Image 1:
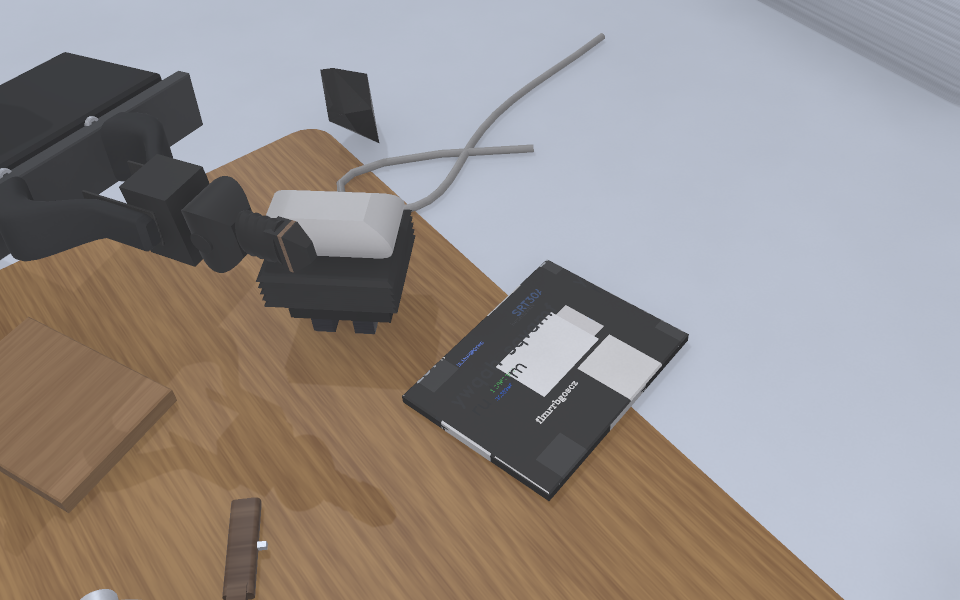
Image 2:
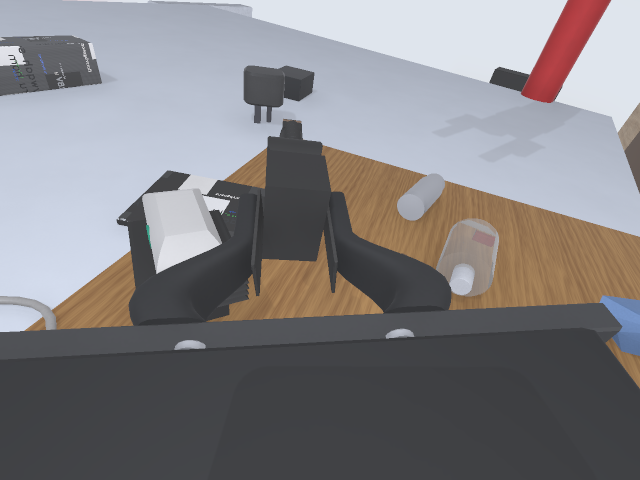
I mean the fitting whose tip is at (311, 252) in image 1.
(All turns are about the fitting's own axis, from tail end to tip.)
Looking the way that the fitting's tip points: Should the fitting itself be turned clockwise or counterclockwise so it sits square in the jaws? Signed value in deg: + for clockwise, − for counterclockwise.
-7.2

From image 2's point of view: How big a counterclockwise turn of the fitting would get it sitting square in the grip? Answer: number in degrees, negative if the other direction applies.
7.2

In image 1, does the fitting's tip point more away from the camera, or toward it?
Toward
